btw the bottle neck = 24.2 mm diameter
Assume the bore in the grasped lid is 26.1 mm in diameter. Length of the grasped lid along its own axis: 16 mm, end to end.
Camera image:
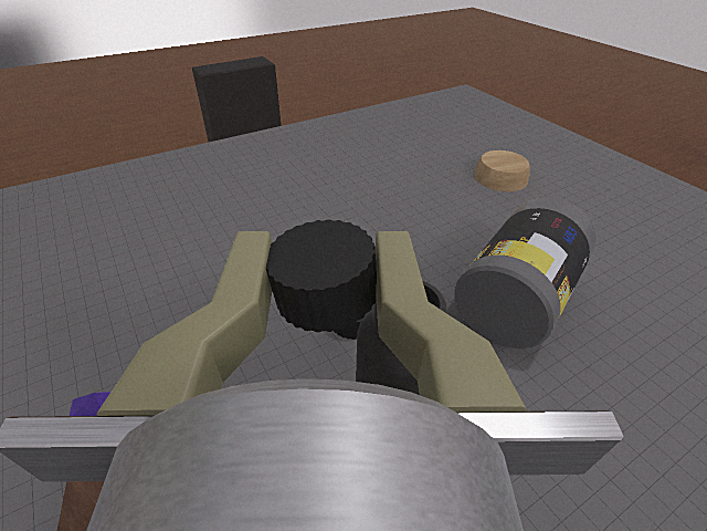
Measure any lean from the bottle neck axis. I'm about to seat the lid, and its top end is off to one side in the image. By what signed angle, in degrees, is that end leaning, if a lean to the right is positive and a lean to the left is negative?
-6°
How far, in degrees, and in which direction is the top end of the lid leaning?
6° to the left
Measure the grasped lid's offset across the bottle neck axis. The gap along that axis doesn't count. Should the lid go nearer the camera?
No
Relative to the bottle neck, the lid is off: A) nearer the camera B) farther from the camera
A
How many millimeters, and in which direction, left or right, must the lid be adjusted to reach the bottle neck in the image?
27 mm, right
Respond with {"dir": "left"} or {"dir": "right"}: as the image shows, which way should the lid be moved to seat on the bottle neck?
{"dir": "right"}
